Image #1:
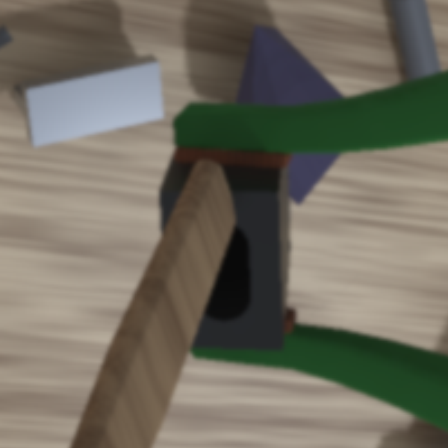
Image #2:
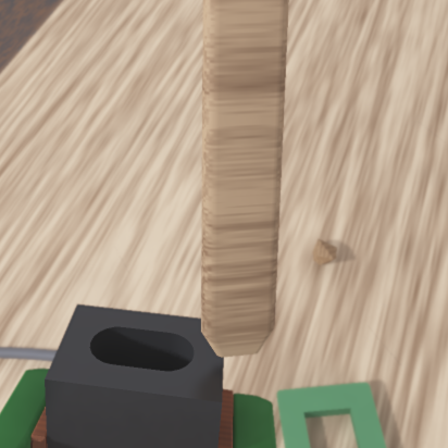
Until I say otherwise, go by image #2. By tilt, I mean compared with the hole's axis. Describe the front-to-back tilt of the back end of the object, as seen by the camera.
Leaning away from the camera

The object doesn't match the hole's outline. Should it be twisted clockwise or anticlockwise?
clockwise

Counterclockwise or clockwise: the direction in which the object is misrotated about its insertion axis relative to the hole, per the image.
counterclockwise

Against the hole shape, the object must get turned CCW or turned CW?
CW

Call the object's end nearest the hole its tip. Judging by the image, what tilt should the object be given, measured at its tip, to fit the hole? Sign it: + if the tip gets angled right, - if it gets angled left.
-3°

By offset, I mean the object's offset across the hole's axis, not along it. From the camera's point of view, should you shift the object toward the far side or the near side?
The far side

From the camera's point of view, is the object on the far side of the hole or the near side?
The near side

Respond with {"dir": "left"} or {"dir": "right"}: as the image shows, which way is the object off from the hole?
{"dir": "right"}

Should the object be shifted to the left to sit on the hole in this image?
Yes

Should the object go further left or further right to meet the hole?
left
